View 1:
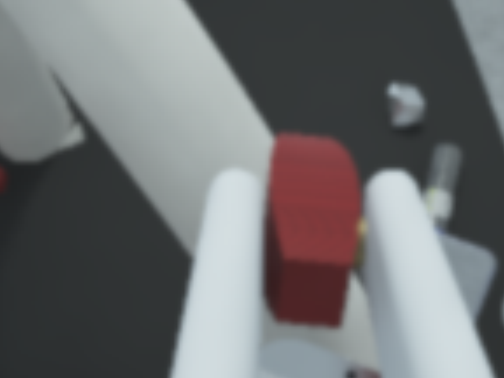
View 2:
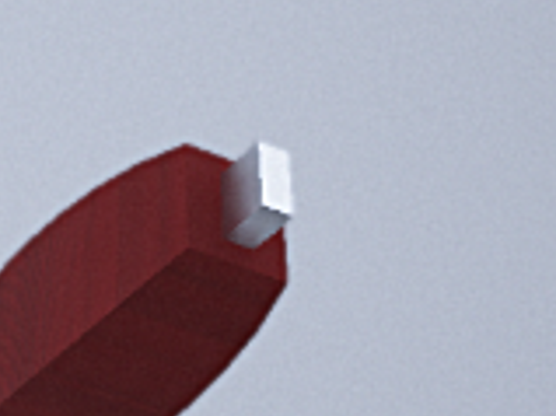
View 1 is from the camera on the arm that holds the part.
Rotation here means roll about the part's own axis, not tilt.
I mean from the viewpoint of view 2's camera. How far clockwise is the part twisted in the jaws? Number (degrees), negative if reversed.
-6
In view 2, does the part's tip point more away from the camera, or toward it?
toward
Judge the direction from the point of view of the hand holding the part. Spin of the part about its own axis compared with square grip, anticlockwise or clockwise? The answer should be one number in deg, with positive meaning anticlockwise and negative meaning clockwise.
-6
